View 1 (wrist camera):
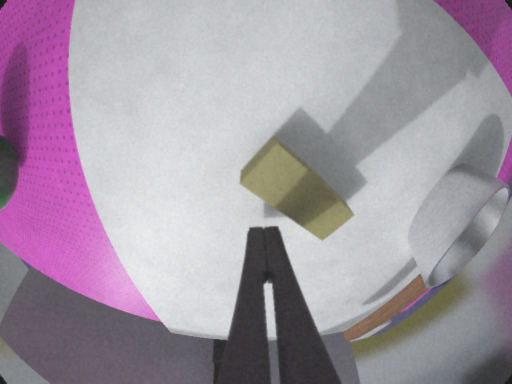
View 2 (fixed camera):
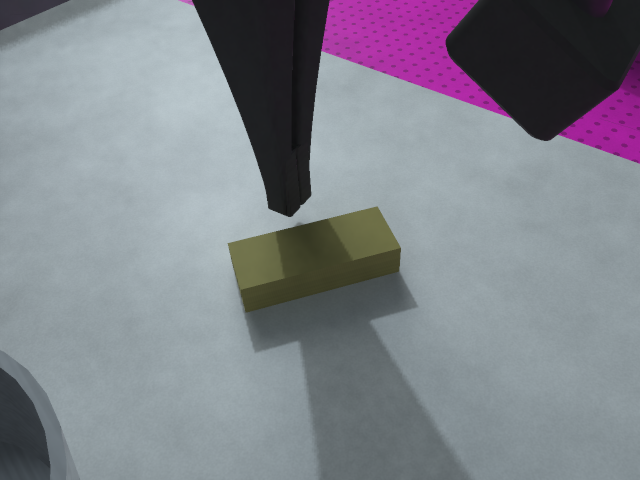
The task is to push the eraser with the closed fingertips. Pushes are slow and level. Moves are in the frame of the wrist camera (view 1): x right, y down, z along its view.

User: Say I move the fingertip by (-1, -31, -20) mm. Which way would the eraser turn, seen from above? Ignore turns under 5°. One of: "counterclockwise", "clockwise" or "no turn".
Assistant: clockwise

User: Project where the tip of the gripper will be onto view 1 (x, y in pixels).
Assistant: (263, 175)
